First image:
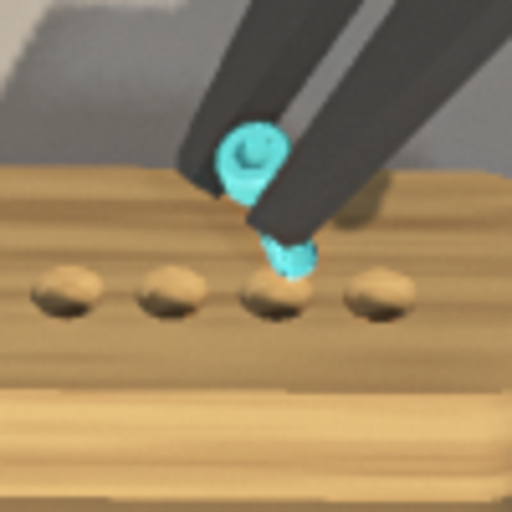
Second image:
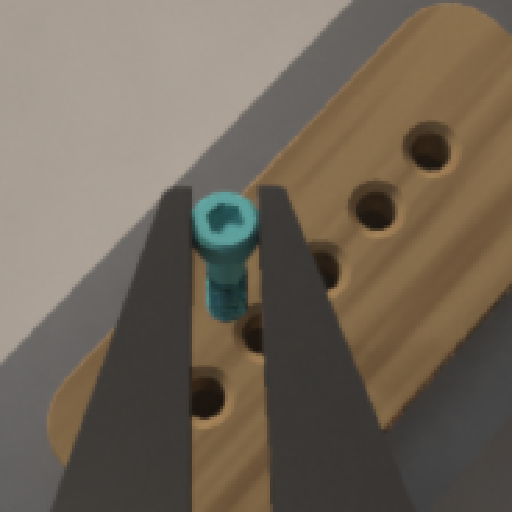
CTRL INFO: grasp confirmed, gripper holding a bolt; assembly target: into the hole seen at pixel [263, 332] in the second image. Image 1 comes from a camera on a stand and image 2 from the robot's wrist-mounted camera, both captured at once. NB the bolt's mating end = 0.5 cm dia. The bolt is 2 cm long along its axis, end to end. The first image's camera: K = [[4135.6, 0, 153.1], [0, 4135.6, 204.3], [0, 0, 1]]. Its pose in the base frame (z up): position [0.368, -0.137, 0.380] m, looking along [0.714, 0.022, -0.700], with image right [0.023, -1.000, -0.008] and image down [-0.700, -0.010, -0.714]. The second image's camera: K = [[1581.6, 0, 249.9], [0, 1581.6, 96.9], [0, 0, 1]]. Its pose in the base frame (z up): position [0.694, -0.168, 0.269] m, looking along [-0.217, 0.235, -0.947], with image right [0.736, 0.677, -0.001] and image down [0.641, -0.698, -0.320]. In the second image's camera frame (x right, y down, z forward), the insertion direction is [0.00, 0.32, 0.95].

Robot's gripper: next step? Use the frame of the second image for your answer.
Swing the bolt's back end 17° toward the bottom of the picture, pivoting on its tip. Move the bolt 4.5 mm to the right and 1.6 mm toward the bottom of the picture. Then push it straight in.
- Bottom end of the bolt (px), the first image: (295, 259)
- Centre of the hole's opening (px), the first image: (275, 294)
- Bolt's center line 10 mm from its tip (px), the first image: (274, 206)
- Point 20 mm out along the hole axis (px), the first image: (278, 156)
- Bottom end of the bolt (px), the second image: (226, 305)
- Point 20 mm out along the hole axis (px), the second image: (264, 301)
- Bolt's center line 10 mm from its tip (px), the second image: (226, 263)
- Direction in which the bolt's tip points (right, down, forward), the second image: [0.00, 0.59, 0.81]
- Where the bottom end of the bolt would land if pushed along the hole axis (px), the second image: (228, 320)
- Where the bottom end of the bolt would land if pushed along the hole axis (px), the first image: (293, 324)
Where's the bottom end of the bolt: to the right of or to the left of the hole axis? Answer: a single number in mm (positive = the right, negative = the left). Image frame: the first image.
1.9
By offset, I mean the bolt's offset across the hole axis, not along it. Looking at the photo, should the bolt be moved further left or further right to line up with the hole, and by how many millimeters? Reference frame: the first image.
Further left, 1.9 mm
